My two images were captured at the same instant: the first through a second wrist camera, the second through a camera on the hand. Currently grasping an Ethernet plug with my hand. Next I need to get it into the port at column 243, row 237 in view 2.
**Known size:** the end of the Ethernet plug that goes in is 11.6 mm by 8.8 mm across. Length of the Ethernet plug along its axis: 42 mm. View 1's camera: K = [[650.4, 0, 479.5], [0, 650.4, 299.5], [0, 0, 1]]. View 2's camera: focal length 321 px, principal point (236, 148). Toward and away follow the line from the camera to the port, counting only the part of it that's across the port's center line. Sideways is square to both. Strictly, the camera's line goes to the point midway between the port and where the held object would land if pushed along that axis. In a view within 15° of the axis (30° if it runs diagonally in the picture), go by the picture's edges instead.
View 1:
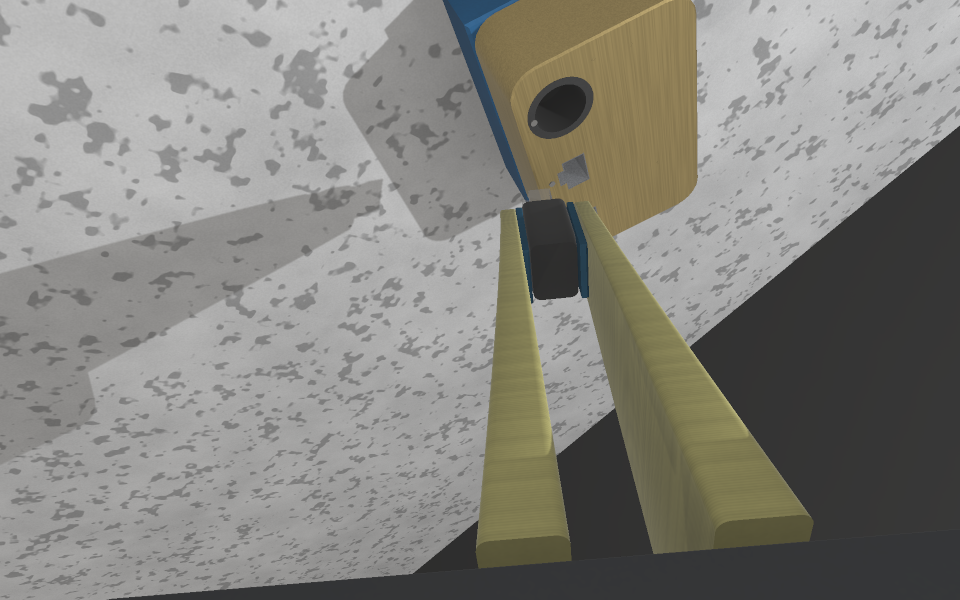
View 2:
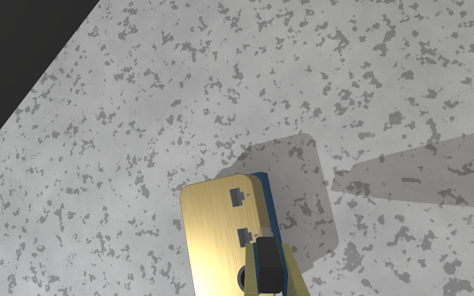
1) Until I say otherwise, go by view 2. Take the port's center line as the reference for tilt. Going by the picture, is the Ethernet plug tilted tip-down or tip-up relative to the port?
tip-up
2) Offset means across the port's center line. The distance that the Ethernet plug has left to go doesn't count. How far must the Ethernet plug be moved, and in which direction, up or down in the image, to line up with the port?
3.1 mm down
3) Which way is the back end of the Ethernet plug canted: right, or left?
It's canted right.
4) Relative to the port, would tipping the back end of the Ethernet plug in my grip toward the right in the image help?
No
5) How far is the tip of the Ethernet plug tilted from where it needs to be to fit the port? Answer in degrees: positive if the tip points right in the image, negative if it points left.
-16°
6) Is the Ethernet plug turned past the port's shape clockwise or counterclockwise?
clockwise
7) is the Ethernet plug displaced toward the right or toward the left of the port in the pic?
toward the right
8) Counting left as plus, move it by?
15.2 mm
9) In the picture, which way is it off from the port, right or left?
right
